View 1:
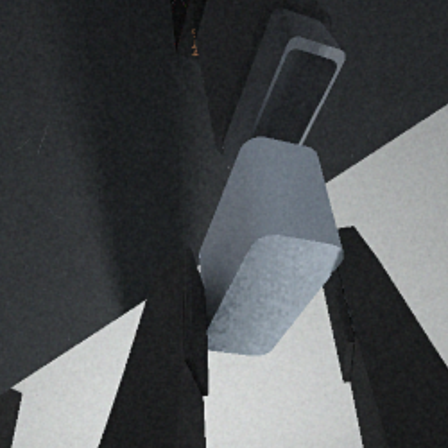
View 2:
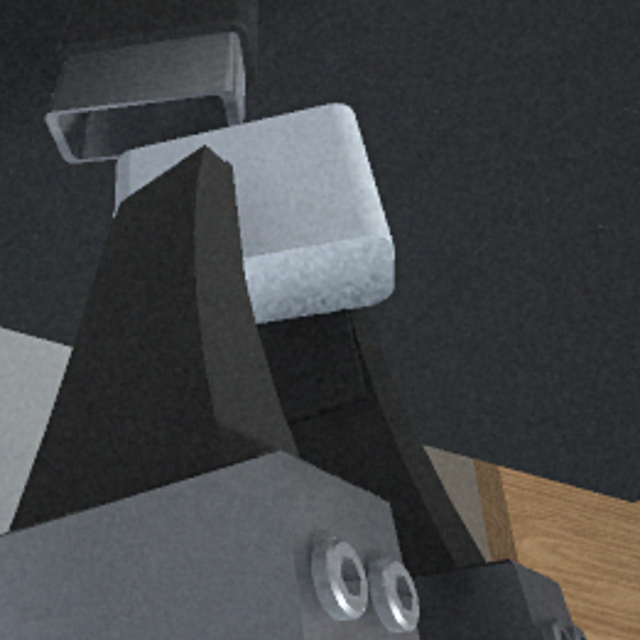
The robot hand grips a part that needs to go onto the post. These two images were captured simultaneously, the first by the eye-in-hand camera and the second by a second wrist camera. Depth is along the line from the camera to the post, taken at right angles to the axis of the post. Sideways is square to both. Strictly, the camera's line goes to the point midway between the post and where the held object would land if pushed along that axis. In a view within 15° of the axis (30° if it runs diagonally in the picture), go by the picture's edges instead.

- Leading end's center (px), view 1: (252, 211)
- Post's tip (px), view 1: (282, 125)
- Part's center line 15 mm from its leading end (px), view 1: (257, 255)
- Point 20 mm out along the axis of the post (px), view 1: (300, 171)
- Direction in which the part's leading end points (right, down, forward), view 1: [0.00, -0.80, 0.59]
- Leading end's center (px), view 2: (236, 163)
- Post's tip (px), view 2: (143, 129)
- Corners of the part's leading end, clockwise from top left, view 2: (110, 153), (354, 97), (357, 173), (140, 217)
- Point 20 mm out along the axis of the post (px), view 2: (129, 200)
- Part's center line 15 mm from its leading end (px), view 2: (243, 223)
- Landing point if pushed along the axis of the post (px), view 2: (238, 126)
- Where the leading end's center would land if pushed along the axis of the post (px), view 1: (246, 188)

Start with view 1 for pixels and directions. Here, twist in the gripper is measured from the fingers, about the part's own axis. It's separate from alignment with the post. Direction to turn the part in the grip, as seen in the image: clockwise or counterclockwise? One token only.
counterclockwise

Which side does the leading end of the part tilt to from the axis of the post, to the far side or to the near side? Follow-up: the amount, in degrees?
4.4° to the near side

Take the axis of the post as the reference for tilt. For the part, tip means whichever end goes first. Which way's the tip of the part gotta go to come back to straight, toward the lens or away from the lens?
Away

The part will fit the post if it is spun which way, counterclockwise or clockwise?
clockwise

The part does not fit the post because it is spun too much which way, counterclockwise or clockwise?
counterclockwise

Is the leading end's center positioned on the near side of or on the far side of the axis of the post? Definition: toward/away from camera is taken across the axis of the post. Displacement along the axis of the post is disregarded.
Far side

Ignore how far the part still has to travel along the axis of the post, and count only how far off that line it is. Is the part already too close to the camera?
No

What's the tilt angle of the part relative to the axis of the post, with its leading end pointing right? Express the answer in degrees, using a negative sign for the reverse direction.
5.6

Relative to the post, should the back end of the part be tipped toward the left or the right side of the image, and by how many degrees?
Toward the right side, 5.6 degrees
